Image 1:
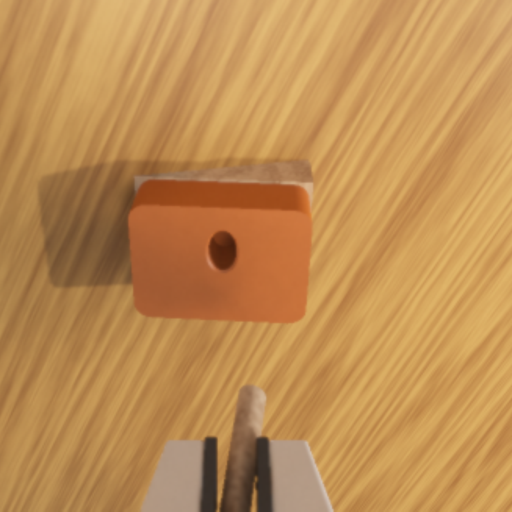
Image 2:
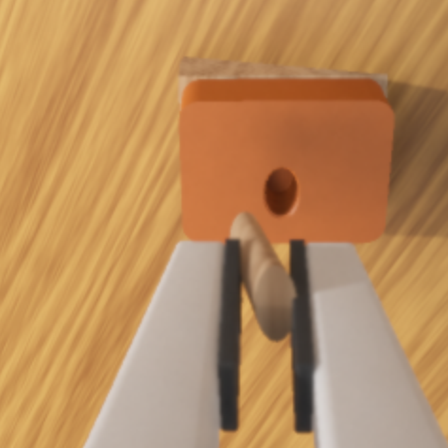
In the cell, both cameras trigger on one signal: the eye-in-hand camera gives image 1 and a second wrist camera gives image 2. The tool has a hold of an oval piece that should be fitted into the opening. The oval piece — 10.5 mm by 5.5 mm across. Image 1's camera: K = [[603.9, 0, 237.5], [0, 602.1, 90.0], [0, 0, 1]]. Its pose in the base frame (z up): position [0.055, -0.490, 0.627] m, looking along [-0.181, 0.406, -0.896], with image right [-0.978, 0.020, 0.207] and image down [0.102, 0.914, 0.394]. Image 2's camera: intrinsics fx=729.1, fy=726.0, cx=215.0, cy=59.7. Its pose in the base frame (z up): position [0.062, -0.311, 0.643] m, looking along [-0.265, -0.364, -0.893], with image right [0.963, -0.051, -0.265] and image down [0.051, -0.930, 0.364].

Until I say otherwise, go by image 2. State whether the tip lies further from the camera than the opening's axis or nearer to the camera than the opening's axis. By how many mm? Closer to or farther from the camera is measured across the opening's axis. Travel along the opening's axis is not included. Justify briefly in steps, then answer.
Image 2: tip at [246, 242], opening at [281, 193]
Image 1: tip at [252, 395], opening at [222, 252]
Let g be the gap along the axis, d the offset away from image 2's camera, and s the offset to the right in image 2
s ≈ -7.3 mm
In image 2 it looks 7.3 mm out along the axis: 0.54 g + 0.84 d + 0.04 s = 7.3
In image 1 it looks 27.2 mm out along the axis: 0.63 g - 0.77 d + 0.13 s = 27.2
Solving: g = 31.2 mm, d = -11.0 mm
So: nearer, 11.0 mm
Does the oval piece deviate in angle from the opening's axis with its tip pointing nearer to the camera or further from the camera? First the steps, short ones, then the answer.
Tip at [246, 242]
20 mm back along its center line: [267, 286]
If it were straight, that would be at [249, 327]
The difference has a component of 33.7 px nearer to the camera
At about 5.67 px/mm, that's 33.7 / 5.67 = 5.9 mm
Its tail end leans asin(5.9 / 20) = 17° that way, so its tip points further from the camera
So: further
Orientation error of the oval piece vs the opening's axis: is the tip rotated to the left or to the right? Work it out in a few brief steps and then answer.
Tip at [246, 242]
20 mm back along its center line: [267, 286]
If it were straight, that would be at [249, 327]
The difference has a component of 21.3 px to the right
At about 7.1 px/mm, that's 21.3 / 7.1 = 3.0 mm
Its tail end leans asin(3.0 / 20) = 9° that way, so its tip points to the left
So: left
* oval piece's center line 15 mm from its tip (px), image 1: [239, 479]
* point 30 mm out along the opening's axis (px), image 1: [212, 350]
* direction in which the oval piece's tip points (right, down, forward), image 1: [0.17, -0.65, 0.74]
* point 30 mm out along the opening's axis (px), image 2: [293, 286]
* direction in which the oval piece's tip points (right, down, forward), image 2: [-0.11, -0.07, 0.99]
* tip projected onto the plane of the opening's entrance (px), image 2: [242, 150]
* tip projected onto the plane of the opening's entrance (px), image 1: [255, 287]
